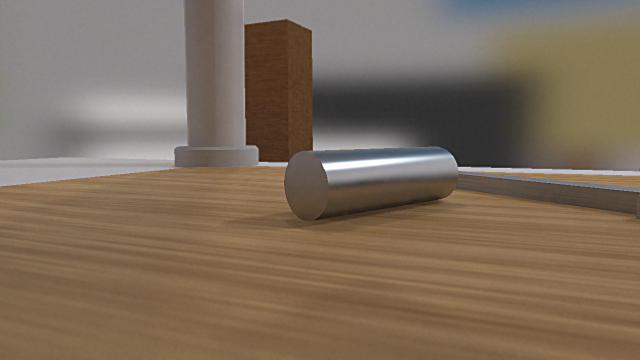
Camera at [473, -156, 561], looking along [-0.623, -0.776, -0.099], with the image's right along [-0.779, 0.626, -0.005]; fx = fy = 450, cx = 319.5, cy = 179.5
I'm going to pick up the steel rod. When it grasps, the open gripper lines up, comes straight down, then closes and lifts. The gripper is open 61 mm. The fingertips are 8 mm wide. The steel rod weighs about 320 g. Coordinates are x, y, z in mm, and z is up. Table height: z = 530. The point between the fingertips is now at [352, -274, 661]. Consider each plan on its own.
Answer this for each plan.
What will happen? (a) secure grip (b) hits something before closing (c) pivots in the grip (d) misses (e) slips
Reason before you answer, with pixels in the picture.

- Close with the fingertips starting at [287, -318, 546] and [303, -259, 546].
Open fingertips: [401, 162] and [485, 170]
Their height above the table: 16 mm
Way in: clear.
The fingers overlap it by 9 mm from their tips.
They meet a corner or a slope.
That's too steep for friction to hold.
Answer: e

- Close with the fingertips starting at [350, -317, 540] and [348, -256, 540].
Open fingertips: [309, 182] and [421, 195]
Their height above the table: 10 mm
Way in: clear.
The fingers overlap it by 16 mm from their tips.
Width at the pads: 25 mm
Once gripped, the pads press on it head-on.
Weight: about 320 g
Center of mass: [378, 178], 14 mm horizontally from the middle of where it's gripped
The pads can hold that.
Answer: a
